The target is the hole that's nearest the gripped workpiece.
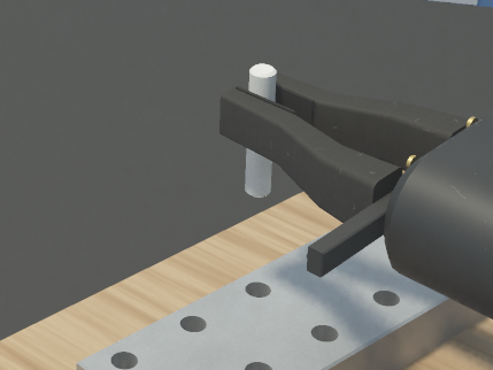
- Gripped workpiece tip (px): [257, 191]
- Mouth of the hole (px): [258, 289]
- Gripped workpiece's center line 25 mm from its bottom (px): [260, 134]
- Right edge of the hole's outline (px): [271, 290]
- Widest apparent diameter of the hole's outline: 26 px
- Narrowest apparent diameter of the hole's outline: 15 px
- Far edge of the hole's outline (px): [258, 282]
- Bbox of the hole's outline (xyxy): [245, 282, 270, 297]
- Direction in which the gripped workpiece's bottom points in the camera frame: [0.05, 0.91, 0.42]
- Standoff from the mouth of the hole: 43 mm
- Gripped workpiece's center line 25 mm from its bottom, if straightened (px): [260, 134]
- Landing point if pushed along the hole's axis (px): [253, 287]

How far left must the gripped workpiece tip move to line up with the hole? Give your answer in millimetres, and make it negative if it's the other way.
-2

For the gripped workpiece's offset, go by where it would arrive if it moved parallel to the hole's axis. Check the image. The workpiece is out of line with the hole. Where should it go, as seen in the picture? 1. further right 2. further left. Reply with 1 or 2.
1

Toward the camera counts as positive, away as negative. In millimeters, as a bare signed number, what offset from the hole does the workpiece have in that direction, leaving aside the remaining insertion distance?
-1

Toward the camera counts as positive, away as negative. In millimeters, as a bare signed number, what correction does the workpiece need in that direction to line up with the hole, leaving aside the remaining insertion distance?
1
